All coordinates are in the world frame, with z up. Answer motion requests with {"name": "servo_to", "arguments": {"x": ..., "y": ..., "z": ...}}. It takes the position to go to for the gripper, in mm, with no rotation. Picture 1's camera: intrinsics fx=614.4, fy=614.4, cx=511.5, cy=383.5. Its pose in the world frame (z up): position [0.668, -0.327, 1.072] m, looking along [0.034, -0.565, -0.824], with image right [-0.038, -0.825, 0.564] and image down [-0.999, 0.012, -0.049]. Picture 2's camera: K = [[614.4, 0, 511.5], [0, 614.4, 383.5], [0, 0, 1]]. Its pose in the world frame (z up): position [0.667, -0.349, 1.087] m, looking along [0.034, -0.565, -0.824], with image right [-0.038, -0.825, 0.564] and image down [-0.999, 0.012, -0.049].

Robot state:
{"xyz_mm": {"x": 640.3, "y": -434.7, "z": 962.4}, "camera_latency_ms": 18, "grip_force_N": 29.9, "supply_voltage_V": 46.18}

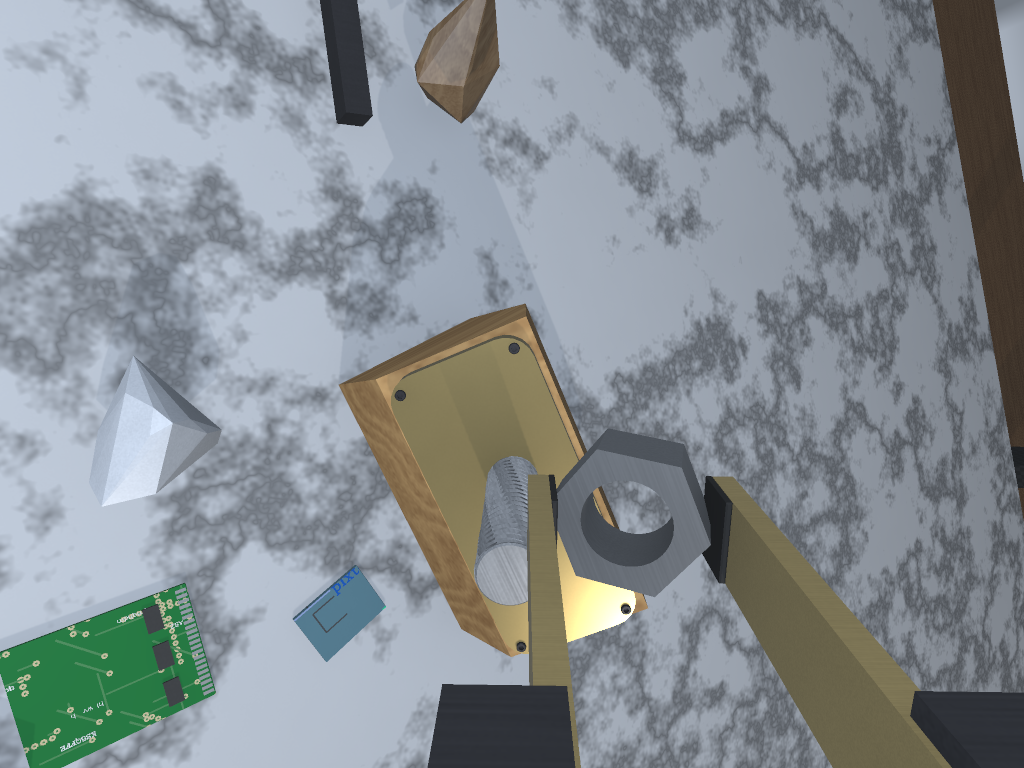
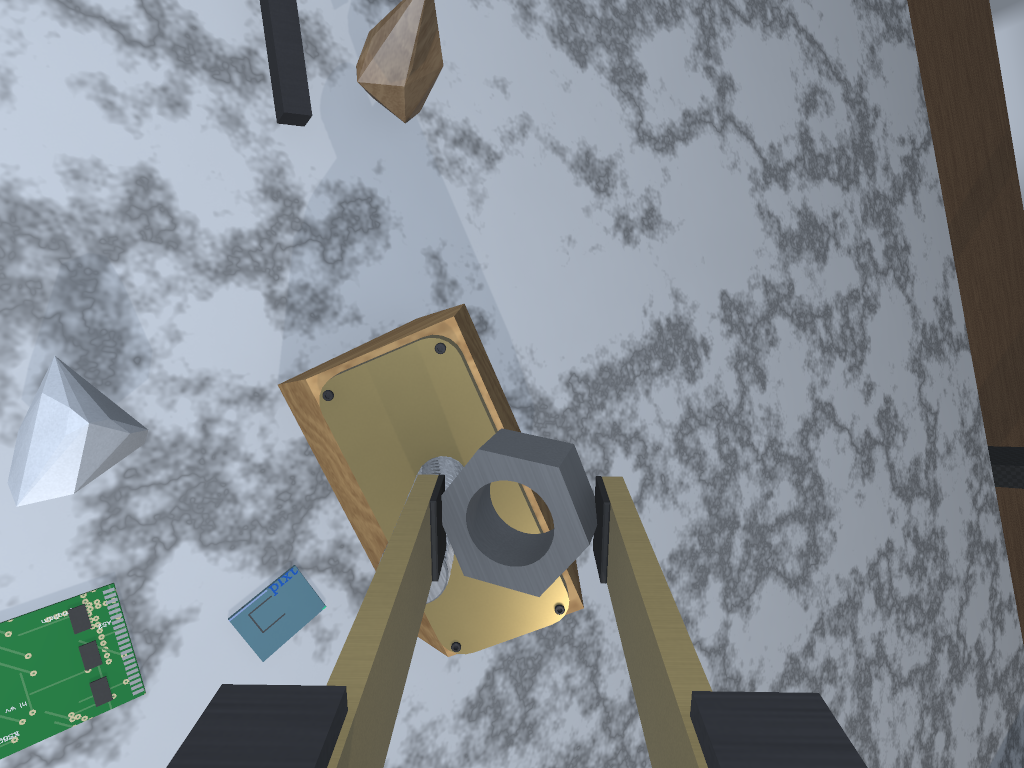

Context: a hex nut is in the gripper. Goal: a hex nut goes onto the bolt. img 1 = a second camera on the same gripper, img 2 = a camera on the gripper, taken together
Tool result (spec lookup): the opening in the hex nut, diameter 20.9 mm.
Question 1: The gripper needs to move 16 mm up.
{"name": "servo_to", "arguments": {"x": 640.3, "y": -434.7, "z": 978.4}}
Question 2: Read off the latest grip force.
29.9 N
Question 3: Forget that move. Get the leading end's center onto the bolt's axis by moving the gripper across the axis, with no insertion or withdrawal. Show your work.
Now at {"x": 640.3, "y": -434.7, "z": 962.4}
Move by {"x": -24.3, "y": 22.4, "z": -24.6}
x: 640.3 - 24.3 = 616.0
y: -434.7 + 22.4 = -412.3
z: 962.4 - 24.6 = 937.8
Final answer: {"name": "servo_to", "arguments": {"x": 616.0, "y": -412.3, "z": 937.8}}
